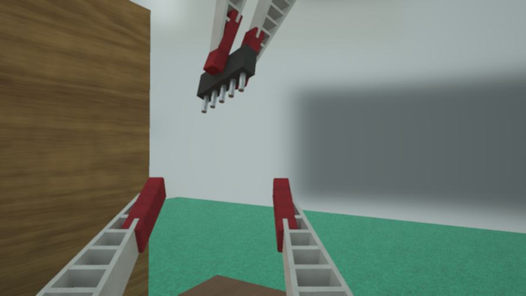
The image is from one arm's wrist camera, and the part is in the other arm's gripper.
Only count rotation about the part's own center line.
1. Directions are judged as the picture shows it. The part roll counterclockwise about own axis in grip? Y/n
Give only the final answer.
no
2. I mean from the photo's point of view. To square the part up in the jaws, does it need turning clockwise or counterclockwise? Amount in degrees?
counterclockwise, 5°
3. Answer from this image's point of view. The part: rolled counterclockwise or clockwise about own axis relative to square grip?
clockwise
